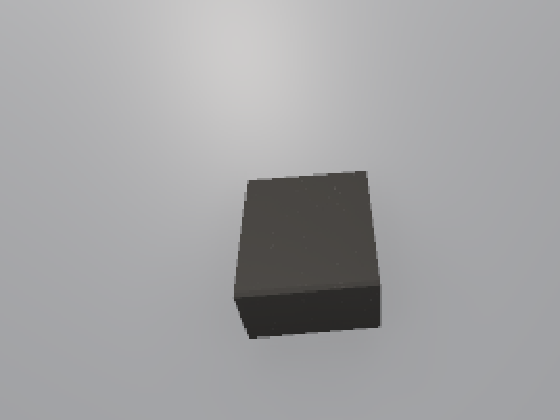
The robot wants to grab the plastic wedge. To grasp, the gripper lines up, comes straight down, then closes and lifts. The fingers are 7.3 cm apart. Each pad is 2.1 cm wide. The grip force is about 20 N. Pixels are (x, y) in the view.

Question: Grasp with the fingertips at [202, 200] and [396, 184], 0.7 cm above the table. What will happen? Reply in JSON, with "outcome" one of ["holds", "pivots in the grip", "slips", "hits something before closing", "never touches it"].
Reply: {"outcome": "holds"}
